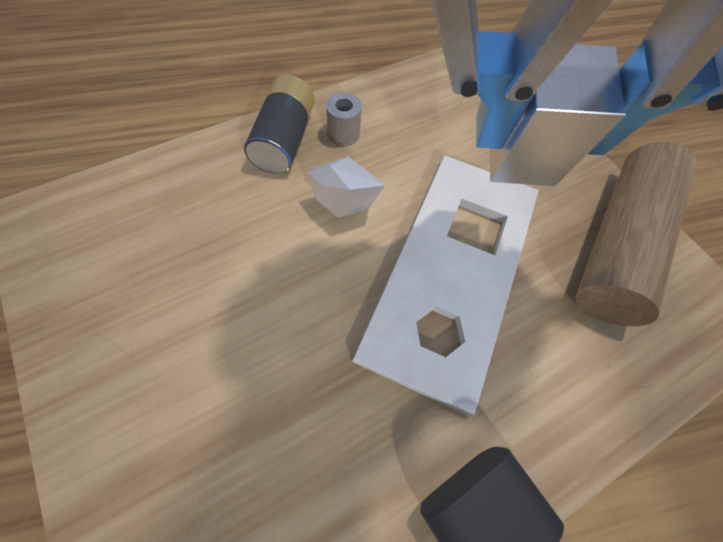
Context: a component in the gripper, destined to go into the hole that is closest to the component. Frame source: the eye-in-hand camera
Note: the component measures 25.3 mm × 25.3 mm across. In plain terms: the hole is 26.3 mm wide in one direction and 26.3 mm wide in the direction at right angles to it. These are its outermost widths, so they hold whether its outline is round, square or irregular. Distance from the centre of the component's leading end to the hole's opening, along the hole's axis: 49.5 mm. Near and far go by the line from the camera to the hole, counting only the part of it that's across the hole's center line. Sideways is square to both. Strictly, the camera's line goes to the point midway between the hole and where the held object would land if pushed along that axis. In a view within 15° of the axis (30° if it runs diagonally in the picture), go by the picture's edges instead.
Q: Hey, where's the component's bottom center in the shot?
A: (520, 156)

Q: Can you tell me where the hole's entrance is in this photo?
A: (477, 226)

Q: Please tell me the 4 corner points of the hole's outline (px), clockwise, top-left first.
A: (461, 198), (508, 216), (495, 255), (446, 236)

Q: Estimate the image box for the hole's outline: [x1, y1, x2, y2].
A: [446, 198, 508, 255]

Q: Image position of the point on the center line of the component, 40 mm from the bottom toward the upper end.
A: (576, 77)

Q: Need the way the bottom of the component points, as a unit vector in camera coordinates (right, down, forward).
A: [0.01, 0.28, 0.96]

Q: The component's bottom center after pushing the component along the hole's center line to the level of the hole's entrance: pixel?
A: (477, 222)

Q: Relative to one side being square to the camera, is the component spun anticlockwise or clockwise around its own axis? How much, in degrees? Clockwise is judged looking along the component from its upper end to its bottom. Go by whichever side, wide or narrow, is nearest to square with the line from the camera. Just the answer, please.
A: anticlockwise, 31.7°

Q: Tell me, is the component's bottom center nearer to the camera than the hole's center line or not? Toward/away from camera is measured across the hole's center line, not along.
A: no

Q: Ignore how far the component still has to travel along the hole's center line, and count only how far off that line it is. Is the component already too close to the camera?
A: No

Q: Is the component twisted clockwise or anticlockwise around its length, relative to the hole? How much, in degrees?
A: anticlockwise, 19.2°

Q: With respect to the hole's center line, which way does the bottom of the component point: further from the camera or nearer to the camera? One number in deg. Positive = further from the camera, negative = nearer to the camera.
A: 8.2
